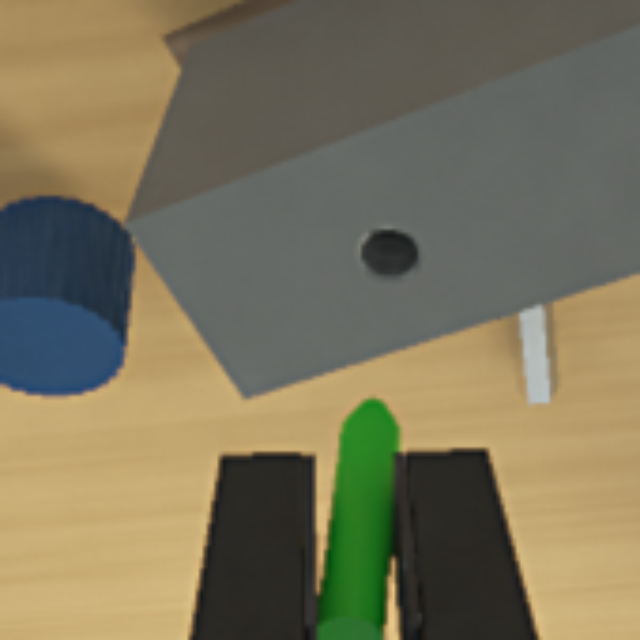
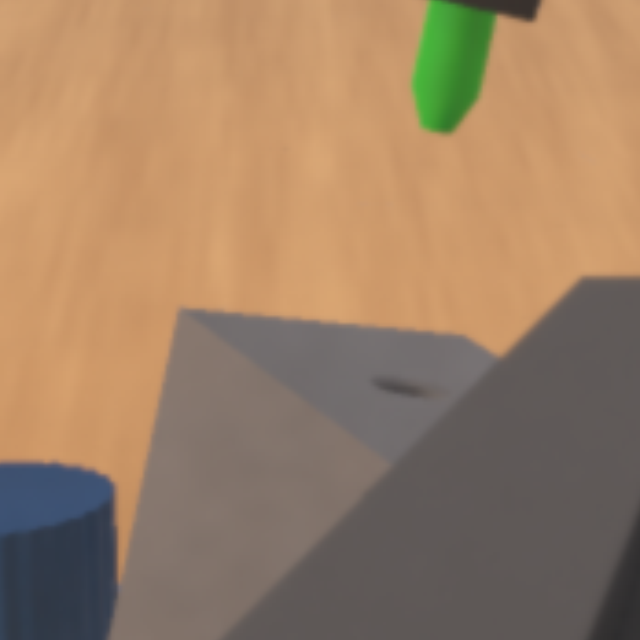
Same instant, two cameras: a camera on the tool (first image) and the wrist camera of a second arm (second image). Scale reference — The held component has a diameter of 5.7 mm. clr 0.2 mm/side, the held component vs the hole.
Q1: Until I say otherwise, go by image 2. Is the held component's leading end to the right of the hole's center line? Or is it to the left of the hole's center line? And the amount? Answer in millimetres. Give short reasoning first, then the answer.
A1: Tip at (436, 130), hole at (412, 387)
Gap along the axis ≈ 21.5 mm
Pushed straight in, it lands at (383, 382)
Its miss has a component of 29.6 px to the left
Scale that way ≈ 12.28 px/mm
Offset = 29.6 / 12.28 = 2.4 mm
So: left, 2.4 mm
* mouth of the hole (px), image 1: (389, 256)
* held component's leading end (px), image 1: (373, 408)
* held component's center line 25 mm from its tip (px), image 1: (352, 612)
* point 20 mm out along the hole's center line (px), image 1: (376, 378)
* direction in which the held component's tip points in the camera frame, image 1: [0.09, -0.64, 0.76]
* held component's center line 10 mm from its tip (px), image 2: (461, 13)
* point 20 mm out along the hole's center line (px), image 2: (462, 154)
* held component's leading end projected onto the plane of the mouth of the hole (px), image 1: (387, 274)
